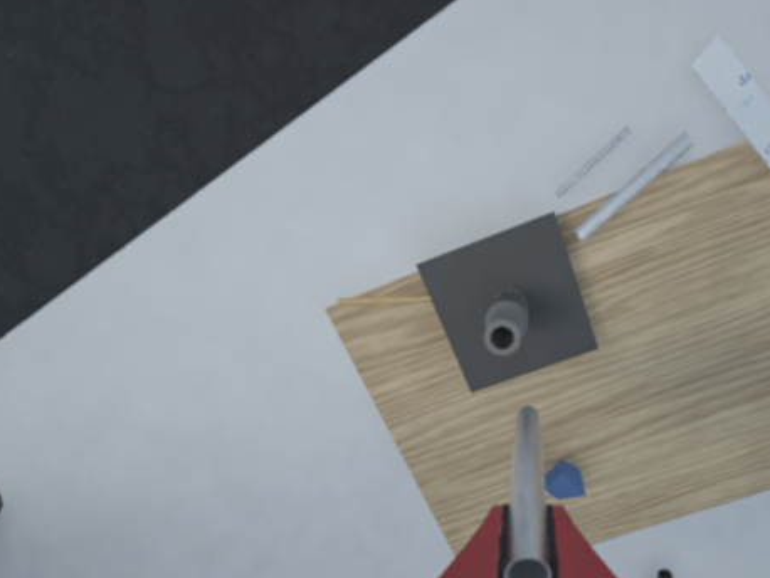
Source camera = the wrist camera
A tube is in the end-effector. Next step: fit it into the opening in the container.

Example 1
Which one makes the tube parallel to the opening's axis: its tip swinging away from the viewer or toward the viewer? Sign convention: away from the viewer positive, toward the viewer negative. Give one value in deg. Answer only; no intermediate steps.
-1
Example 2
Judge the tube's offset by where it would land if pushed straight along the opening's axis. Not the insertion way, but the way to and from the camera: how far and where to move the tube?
29.7 mm closer to the camera
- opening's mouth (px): [502, 338]
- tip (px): [528, 417]
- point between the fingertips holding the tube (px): [527, 511]
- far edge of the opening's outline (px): [501, 349]
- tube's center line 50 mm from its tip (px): [527, 479]
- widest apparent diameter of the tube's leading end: 24 px
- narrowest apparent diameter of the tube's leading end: 22 px
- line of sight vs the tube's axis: 23°
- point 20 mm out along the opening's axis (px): [499, 349]
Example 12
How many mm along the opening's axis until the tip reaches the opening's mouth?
Hard to tell from nearly end-on: probably 8 to 27 mm. A look from the side would help.
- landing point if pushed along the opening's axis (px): [527, 400]
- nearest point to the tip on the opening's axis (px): [499, 348]
